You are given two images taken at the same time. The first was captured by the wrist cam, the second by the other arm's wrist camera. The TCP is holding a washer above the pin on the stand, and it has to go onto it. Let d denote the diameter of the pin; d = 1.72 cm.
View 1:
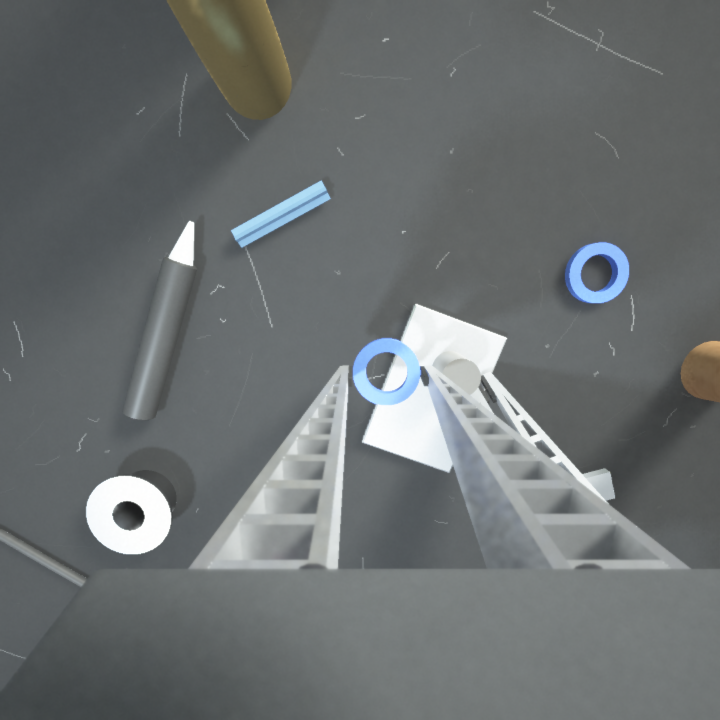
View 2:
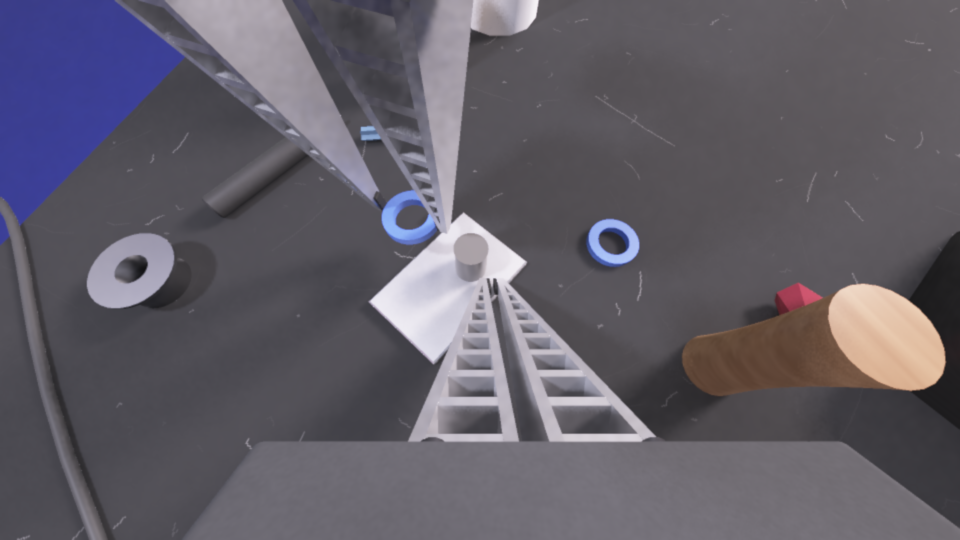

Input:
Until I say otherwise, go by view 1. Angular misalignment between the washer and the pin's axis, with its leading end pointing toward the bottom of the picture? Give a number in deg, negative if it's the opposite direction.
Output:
0
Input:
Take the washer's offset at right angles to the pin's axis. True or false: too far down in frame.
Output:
False
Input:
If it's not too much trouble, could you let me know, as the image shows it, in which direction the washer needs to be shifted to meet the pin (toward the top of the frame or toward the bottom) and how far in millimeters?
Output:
Toward the bottom of the frame, 3.5 mm
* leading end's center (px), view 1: [386, 370]
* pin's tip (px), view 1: [461, 378]
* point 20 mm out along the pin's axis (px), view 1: [473, 388]
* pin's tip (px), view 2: [471, 248]
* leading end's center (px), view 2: [412, 219]
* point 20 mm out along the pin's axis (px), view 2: [471, 227]
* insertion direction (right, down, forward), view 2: [0.00, 0.37, 0.93]
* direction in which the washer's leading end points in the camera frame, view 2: [0.06, 0.40, 0.92]
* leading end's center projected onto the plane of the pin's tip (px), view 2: [413, 220]
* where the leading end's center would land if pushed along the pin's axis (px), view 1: [386, 370]
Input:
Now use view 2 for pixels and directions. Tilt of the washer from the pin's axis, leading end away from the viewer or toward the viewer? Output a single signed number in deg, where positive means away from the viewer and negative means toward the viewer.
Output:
-2
